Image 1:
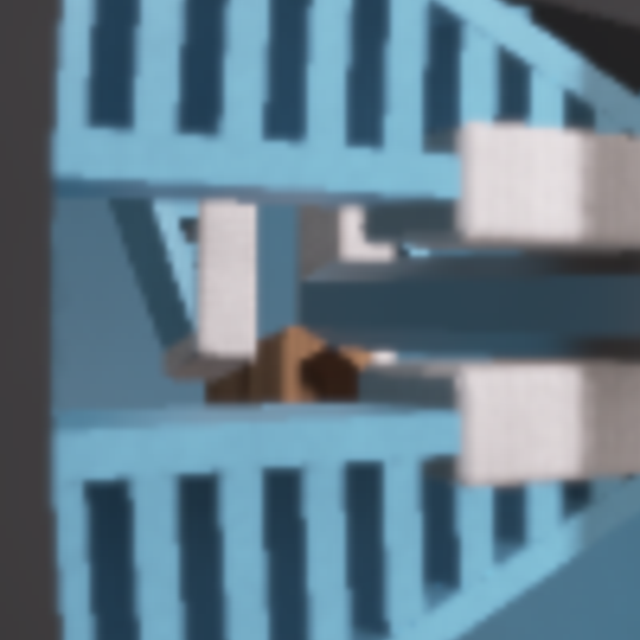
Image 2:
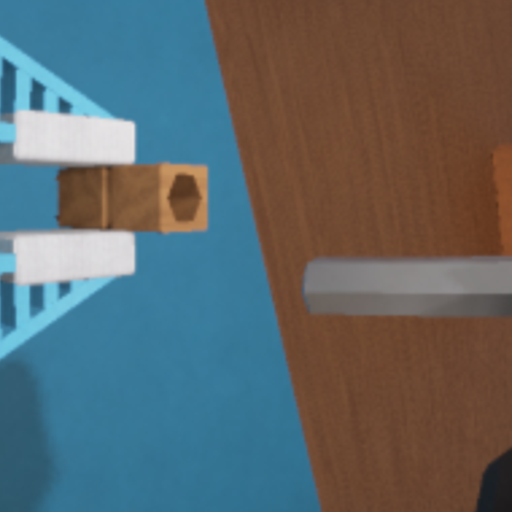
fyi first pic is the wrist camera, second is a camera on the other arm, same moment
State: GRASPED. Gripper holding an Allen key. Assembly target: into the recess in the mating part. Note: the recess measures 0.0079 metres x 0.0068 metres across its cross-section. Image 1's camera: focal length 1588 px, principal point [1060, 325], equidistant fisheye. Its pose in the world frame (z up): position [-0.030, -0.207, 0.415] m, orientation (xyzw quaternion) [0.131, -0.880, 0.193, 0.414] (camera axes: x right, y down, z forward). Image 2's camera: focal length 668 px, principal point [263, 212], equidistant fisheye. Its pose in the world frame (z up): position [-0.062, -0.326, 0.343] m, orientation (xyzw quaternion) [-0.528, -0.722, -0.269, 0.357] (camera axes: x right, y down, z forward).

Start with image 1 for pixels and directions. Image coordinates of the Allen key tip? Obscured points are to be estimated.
[330, 304]

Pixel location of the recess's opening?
[329, 384]

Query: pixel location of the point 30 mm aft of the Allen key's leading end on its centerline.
[534, 305]

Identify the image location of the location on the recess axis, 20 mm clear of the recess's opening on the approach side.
[428, 353]

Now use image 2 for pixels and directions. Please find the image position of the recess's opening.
[184, 198]

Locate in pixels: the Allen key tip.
[310, 285]

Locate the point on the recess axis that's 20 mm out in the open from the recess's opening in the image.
[307, 198]

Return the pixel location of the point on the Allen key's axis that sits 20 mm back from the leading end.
[474, 286]

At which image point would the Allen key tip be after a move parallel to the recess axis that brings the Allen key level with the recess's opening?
[172, 273]

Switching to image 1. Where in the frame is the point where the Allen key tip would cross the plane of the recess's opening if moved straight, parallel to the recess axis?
[231, 345]

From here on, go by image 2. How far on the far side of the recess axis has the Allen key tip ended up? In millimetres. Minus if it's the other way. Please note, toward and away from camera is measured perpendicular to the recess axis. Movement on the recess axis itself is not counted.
-2.1

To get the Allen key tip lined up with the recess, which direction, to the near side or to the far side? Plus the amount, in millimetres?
Far side, 2.1 mm

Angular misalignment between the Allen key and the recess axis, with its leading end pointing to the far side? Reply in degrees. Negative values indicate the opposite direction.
-10

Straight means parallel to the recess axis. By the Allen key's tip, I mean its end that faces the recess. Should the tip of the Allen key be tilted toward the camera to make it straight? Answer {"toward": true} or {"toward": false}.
{"toward": false}

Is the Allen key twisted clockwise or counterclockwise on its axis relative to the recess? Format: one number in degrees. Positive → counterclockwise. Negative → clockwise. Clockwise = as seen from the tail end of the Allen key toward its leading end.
6

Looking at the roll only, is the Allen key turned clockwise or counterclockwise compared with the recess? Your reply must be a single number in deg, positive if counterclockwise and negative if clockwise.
6

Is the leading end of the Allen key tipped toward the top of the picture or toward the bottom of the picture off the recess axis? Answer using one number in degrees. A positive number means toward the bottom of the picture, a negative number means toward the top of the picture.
3

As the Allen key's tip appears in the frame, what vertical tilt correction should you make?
Tip tilted up
